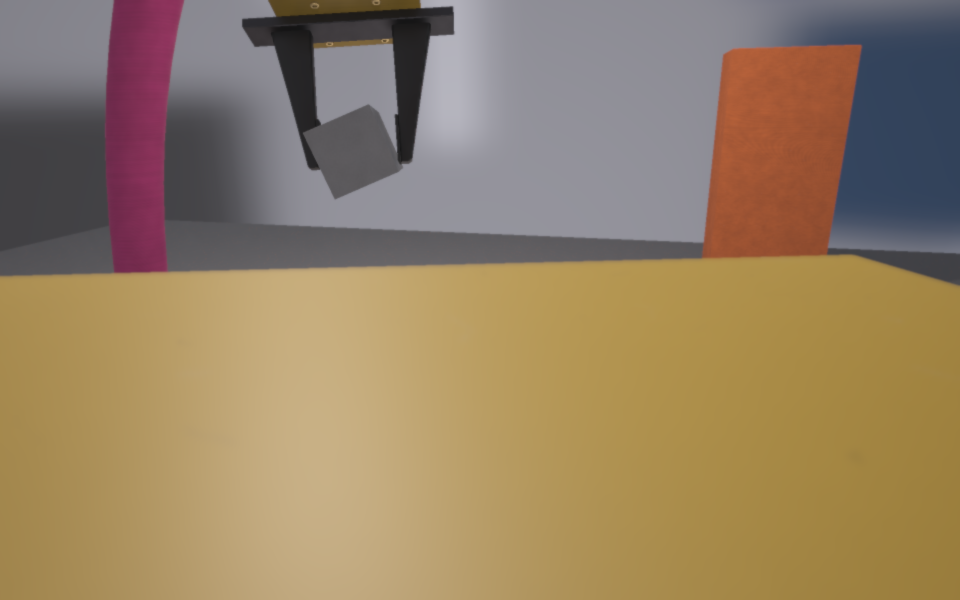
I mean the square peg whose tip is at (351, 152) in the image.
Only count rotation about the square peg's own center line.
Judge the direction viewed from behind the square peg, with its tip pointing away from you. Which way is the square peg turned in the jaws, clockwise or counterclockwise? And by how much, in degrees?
Clockwise, 19°
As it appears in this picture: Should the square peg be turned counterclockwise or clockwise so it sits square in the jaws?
Clockwise
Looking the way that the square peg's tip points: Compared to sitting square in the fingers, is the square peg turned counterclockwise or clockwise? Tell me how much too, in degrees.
Clockwise, 19°
